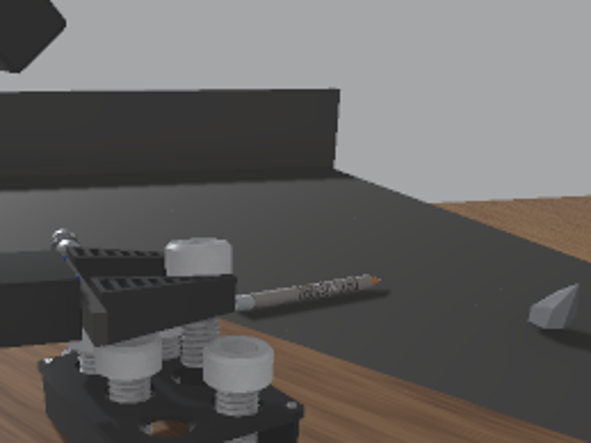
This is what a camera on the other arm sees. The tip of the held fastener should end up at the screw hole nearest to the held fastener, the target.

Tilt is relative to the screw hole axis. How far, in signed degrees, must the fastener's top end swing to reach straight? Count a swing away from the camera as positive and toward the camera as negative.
-8°

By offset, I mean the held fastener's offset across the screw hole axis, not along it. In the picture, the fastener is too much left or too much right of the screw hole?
Too much right
